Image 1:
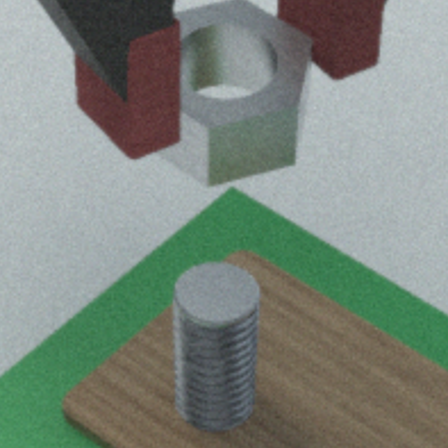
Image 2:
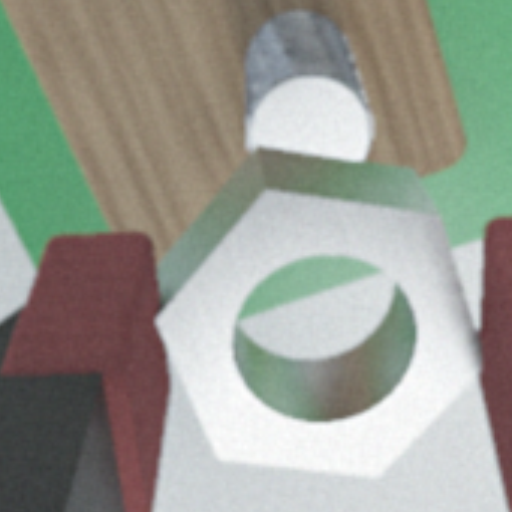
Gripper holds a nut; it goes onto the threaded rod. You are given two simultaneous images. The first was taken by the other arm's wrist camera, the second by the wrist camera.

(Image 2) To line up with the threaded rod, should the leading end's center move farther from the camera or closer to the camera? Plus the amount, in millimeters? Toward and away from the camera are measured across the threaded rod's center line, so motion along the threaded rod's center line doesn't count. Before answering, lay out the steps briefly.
Image 2: leading end at (310, 282), threaded rod at (309, 135)
Image 1: leading end at (224, 121), threaded rod at (216, 291)
Let g be the gap along the axis, d the offset away from image 2's camera, and s the offset to the right in image 2
s ≈ -2.1 mm
In image 2 it looks 13.9 mm out along the axis: 0.33 g + 0.94 d + 0.02 s = 13.9
In image 1 it looks 27.6 mm out along the axis: 0.68 g + 0.57 d - 0.46 s = 27.6
Solving: g = 37.9 mm, d = 1.5 mm
=> closer, 1.5 mm

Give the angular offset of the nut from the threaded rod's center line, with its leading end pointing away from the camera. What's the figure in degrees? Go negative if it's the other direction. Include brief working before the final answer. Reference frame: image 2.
If it were straight, the nut would be seen about 26° from end-on
It's seen about 23° from end-on
Its back end leans 26 - 23 = 3° closer to the camera, so its leading end points farther from the camera
=> 3

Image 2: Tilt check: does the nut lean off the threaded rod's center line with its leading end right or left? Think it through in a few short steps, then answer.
Leading end at (310, 282)
10 mm back along its center line: (321, 325)
If it were straight, that would be at (316, 331)
The difference has a component of 5.5 px right
At about 11.11 px/mm, that's 5.5 / 11.11 = 0.5 mm
Its back end leans asin(0.5 / 10) = 3° that way, so its leading end points left
=> left
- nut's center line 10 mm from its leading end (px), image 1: (225, 77)
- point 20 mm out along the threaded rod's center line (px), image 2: (319, 196)
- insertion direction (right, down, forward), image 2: [-0.05, -0.52, 0.85]
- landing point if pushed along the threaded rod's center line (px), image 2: (294, 147)
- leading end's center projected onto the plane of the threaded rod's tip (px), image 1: (221, 282)
